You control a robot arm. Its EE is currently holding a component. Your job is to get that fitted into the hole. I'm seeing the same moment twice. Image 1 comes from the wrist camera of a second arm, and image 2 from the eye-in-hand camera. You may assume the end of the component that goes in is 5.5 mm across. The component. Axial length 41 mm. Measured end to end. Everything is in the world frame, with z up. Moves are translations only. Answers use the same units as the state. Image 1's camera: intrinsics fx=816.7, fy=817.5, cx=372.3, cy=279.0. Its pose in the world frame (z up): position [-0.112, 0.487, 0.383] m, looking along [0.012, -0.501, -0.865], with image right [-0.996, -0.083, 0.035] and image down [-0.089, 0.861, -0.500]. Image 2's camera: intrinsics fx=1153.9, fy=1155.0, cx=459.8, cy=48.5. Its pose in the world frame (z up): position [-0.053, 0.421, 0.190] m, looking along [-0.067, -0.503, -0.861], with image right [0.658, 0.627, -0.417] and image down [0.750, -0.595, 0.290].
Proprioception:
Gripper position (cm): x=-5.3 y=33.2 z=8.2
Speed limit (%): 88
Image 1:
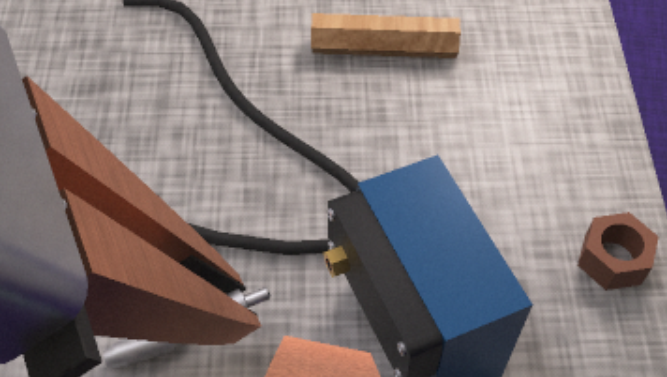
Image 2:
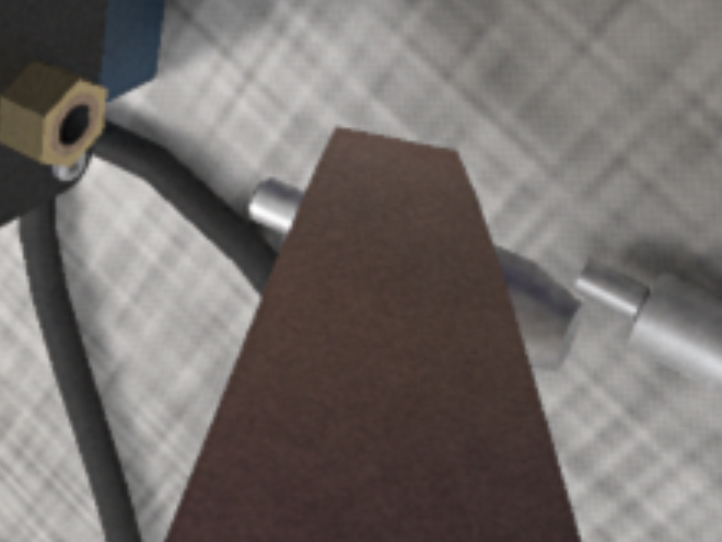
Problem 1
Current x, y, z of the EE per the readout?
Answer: x=-5.3 y=33.2 z=8.2
